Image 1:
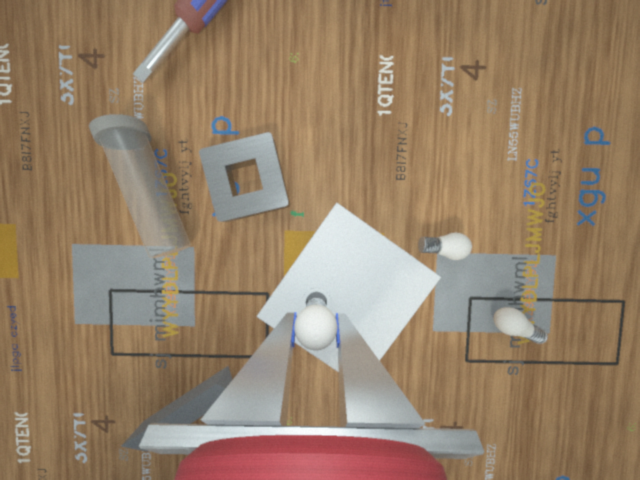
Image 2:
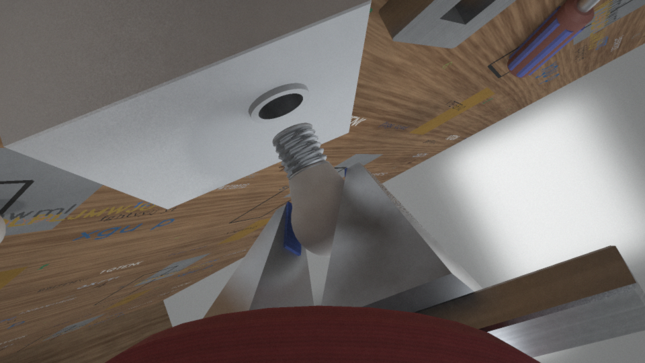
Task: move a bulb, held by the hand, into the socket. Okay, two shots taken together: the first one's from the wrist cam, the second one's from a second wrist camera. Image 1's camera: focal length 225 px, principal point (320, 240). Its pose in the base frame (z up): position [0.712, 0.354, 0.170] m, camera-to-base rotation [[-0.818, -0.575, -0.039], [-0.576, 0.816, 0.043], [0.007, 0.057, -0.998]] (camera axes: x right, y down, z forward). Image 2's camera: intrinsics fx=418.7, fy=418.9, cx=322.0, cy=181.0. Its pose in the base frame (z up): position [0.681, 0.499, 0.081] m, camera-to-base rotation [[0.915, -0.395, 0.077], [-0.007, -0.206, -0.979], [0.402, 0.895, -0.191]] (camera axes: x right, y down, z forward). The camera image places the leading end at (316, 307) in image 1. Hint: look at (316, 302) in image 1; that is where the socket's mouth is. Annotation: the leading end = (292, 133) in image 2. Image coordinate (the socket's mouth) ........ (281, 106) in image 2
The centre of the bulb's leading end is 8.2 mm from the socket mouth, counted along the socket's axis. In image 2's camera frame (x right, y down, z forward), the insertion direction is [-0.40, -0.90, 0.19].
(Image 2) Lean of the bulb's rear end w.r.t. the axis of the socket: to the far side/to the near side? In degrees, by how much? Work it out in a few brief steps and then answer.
If it were straight, the bulb would be seen about 71° from end-on
It's seen about 71° from end-on
Its rear end leans 71 - 71 = 0°
=> 0°
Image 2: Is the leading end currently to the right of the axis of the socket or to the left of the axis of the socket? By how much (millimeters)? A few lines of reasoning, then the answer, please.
Leading end at (292, 133), socket at (281, 106)
Gap along the axis ≈ 8.2 mm
Pushed straight in, it lands at (280, 106)
Its miss has a component of 0.7 px left
Scale that way ≈ 3.71 px/mm
Offset = 0.7 / 3.71 = 0.2 mm
=> 0.2 mm left
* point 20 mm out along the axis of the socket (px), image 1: (316, 315)
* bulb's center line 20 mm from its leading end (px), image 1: (316, 322)
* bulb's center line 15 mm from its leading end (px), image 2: (314, 183)
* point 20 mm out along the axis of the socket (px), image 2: (310, 172)
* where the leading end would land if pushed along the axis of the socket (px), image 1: (316, 302)
